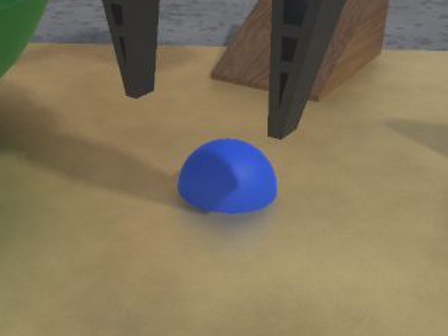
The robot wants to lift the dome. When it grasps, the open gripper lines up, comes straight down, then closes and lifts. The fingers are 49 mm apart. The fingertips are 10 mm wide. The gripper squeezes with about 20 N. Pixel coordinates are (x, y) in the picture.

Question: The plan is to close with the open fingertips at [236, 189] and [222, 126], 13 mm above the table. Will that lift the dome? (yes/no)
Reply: no
